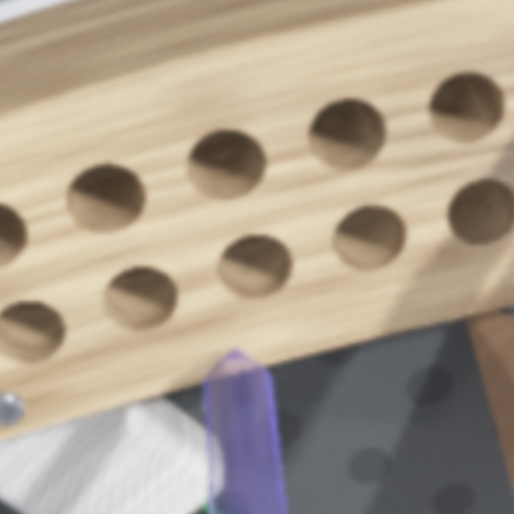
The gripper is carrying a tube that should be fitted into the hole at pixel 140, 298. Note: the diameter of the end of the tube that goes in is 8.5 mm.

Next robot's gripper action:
Tilt the tube's back end 5.3° right and 2.1° farther from the camera, pivoting on its tip. Move the tube 1.1 cm left and 0.9 cm closer to the camera. Then slide it straight in.
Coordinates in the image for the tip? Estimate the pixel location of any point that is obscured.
(235, 355)
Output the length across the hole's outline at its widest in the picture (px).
77 px
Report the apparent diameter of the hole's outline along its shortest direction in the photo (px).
64 px
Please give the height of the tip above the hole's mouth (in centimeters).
0.3 cm
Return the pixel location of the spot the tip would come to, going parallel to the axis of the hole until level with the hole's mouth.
(232, 341)
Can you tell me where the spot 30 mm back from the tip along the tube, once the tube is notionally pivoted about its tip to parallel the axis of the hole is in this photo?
(271, 495)
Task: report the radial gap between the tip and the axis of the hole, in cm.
1.4 cm
